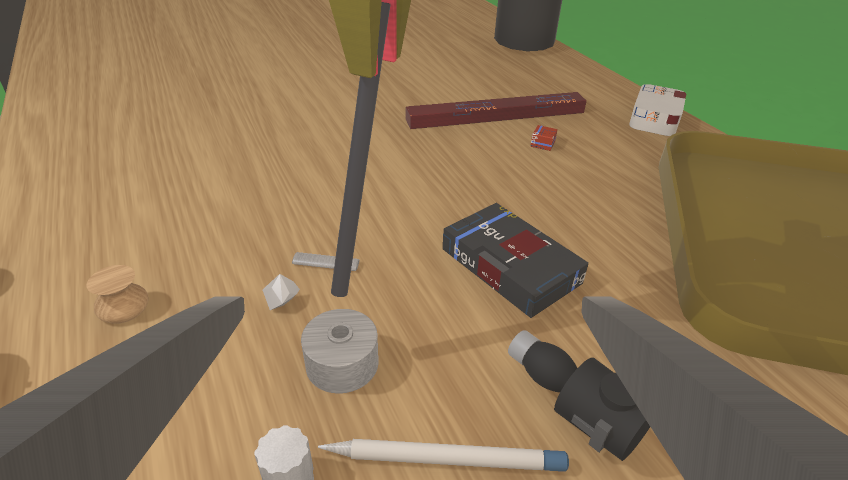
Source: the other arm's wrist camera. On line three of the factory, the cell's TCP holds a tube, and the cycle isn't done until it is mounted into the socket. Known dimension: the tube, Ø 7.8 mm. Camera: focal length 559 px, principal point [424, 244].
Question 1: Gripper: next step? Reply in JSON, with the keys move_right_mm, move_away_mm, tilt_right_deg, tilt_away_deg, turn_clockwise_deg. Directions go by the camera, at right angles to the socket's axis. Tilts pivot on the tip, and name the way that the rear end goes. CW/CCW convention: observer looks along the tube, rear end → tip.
{"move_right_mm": -1.4, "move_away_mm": -4.5, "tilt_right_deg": -12, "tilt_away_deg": -14, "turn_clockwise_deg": 0}
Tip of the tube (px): [339, 292]
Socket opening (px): [340, 331]
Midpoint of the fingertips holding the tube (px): [375, 66]
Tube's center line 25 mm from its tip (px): [346, 244]
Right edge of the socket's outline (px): [348, 330]
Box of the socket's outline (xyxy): [331, 325, 348, 338]
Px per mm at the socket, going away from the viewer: 1.5
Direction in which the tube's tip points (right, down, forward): [-0.18, 0.90, 0.39]
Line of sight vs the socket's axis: 42°
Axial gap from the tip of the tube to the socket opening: 21.5 mm
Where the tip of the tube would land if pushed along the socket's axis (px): [342, 324]
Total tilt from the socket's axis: 18°
